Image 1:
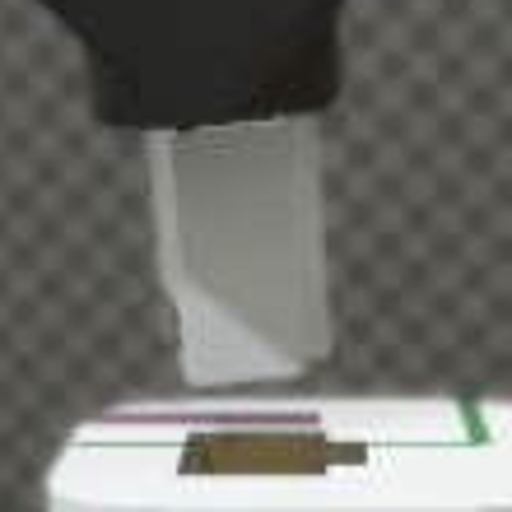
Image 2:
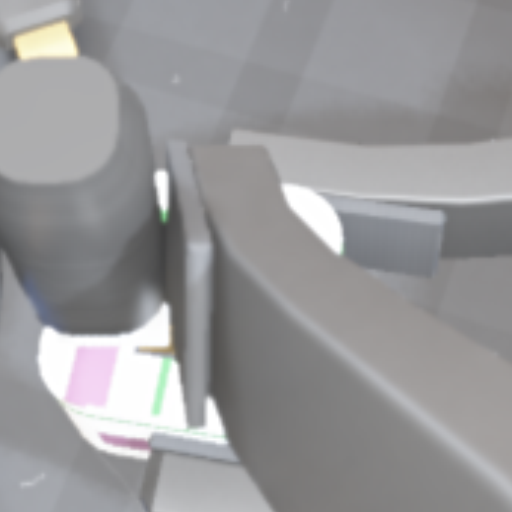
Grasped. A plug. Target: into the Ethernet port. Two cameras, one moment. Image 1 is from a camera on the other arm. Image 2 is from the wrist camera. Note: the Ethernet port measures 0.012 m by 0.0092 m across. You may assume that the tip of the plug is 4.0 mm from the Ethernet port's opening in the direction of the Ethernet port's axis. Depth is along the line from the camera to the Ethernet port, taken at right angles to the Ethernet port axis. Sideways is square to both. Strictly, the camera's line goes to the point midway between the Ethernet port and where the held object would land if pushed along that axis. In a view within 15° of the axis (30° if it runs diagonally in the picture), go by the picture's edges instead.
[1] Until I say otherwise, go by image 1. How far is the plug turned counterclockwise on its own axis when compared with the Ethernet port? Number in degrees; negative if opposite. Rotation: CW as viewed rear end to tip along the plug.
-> 11
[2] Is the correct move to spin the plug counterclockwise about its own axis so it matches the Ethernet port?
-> no
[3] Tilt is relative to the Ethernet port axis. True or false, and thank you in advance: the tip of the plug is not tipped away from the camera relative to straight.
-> False
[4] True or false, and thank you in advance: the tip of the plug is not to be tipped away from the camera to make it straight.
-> True
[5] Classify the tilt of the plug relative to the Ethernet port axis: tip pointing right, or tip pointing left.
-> right
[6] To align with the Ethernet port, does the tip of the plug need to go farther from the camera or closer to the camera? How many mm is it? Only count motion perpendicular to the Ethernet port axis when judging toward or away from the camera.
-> 9 mm closer
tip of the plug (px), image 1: [233, 359]
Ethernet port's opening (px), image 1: [255, 452]
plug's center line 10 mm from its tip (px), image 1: [220, 193]
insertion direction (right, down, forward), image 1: [0.00, 0.96, 0.26]
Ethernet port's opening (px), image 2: [199, 327]
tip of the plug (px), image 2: [113, 316]
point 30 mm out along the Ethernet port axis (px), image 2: [150, 201]
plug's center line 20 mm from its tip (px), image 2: [92, 250]
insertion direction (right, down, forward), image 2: [0.21, 0.46, 0.86]
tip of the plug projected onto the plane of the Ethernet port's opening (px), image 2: [120, 330]
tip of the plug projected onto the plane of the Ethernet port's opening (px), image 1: [233, 425]
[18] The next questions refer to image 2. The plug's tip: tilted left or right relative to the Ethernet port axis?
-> left
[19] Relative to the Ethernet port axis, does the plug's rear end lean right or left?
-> right
